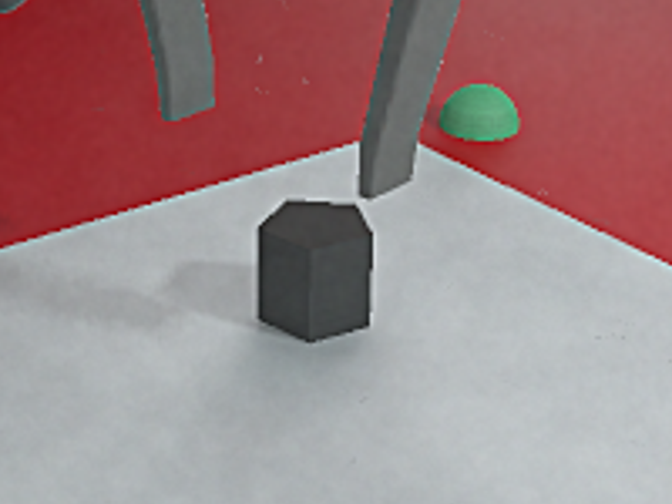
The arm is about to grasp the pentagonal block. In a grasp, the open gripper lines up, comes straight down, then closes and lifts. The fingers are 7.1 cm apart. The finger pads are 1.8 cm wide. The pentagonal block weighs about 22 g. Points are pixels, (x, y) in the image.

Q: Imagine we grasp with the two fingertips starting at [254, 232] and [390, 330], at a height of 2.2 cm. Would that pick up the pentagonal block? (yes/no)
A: yes
